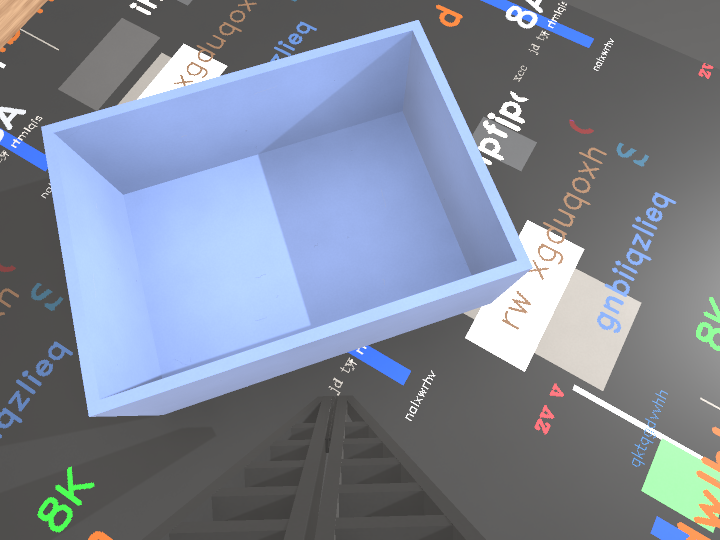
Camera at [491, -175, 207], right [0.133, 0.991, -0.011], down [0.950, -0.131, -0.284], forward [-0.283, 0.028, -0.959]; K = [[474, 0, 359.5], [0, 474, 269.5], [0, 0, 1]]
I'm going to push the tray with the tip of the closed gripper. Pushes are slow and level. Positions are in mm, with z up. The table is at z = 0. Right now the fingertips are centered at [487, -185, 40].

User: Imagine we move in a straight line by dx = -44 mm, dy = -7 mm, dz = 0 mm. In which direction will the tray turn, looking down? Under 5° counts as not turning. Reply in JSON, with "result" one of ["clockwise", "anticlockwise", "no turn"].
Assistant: {"result": "no turn"}

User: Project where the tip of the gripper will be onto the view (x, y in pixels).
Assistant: [301, 281]

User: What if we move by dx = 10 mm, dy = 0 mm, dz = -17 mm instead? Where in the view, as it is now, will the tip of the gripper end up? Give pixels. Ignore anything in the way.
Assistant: [341, 430]

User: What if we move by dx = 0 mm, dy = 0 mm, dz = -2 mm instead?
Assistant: [335, 401]
